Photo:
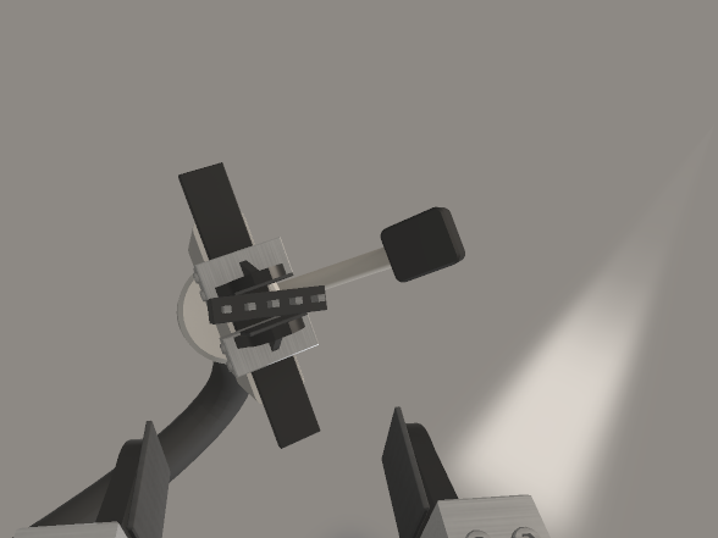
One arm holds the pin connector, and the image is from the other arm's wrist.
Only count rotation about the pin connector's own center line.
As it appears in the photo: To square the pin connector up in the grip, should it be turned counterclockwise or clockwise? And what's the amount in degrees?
counterclockwise, 13°
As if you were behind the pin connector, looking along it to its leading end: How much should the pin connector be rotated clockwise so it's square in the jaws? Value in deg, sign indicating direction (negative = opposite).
+13
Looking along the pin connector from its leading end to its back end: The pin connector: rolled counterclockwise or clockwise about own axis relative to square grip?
clockwise
